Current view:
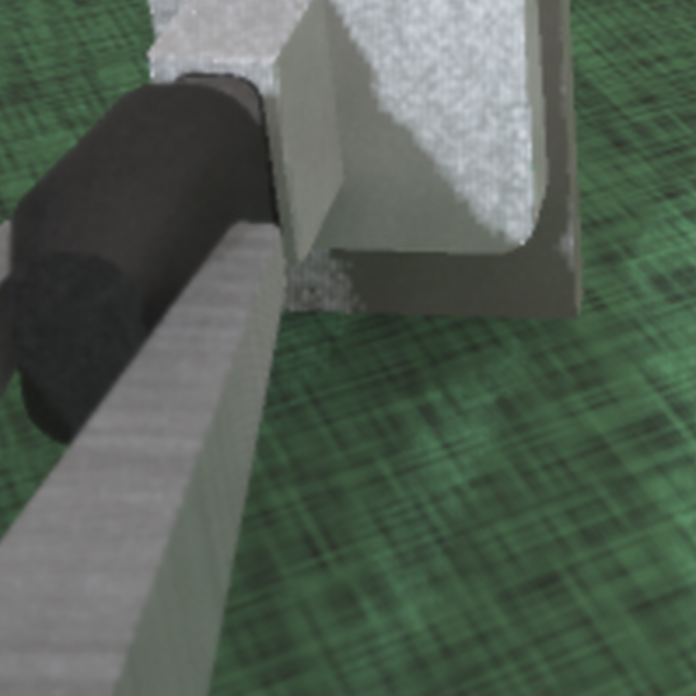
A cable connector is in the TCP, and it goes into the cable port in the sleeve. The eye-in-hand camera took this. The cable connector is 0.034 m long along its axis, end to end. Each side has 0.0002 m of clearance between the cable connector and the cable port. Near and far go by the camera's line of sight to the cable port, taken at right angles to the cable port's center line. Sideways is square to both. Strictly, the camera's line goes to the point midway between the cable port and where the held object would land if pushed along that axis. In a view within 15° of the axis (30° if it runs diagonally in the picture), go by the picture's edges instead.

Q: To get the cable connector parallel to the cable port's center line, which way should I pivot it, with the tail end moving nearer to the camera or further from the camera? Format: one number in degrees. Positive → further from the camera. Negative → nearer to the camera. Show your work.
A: Leading end at [221, 170]
30 mm back along its center line: [101, 327]
If it were straight, that would be at [101, 371]
The difference has a component of 36.8 px nearer to the camera
At about 10.17 px/mm, that's 36.8 / 10.17 = 3.6 mm
Its tail end leans asin(3.6 / 30) = 7° that way, so its leading end points further from the camera
Final answer: 7
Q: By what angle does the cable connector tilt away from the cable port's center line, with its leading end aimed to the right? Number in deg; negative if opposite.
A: 3
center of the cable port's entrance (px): [226, 163]
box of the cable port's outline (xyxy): [170, 72, 280, 249]
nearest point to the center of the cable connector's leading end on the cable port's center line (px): [221, 171]
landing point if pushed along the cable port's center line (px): [226, 163]
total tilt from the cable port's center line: 8 deg
